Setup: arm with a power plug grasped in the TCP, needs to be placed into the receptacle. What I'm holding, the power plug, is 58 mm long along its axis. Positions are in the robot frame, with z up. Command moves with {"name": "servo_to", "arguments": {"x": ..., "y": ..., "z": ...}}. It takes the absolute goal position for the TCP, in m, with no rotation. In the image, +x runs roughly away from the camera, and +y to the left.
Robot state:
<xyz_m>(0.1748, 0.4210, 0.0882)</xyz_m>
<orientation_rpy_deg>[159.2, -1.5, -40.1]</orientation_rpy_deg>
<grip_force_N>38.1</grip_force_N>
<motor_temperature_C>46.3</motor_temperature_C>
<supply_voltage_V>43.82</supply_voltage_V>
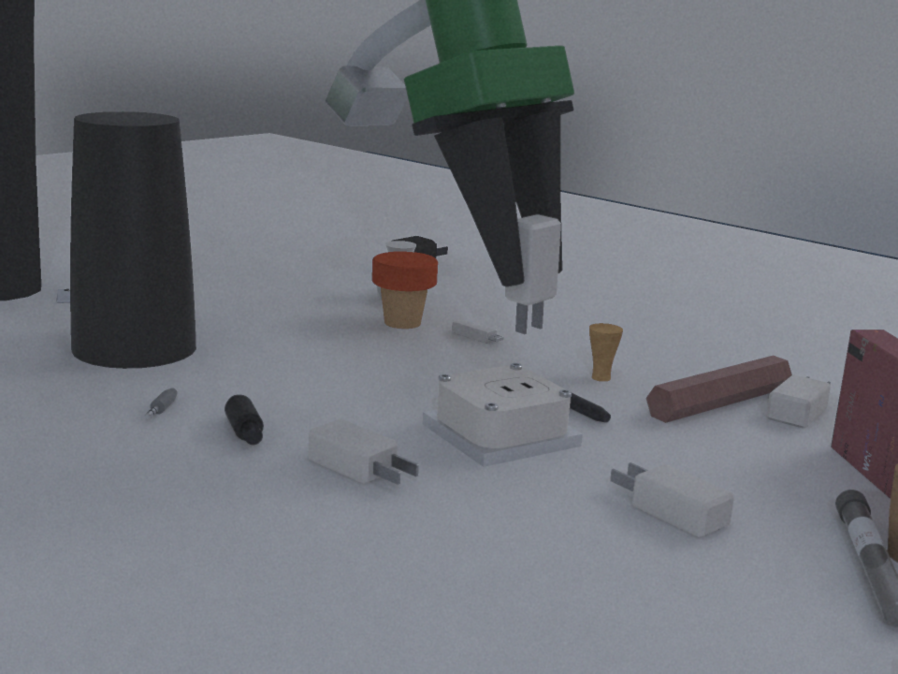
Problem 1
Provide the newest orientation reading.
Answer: [159.2, -1.5, -40.1]
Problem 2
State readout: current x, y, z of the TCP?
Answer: (0.1748, 0.4210, 0.0882)
